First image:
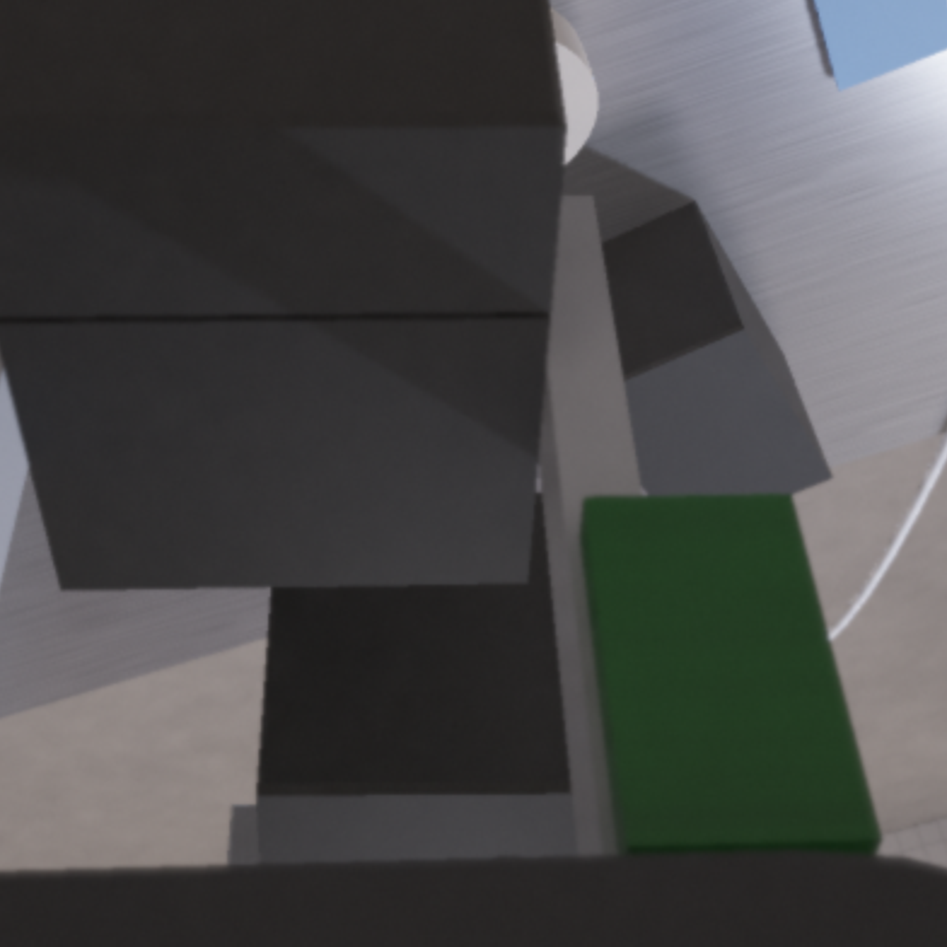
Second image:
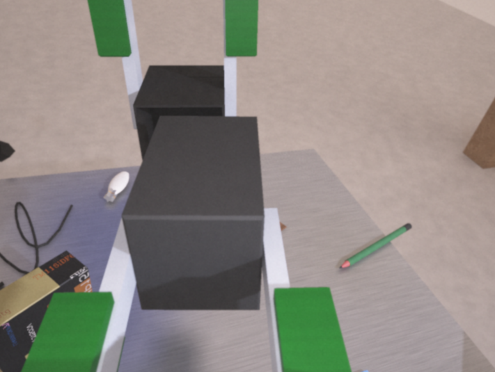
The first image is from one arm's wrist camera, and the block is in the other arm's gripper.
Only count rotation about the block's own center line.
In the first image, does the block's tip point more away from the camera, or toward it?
toward
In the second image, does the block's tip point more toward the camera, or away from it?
away
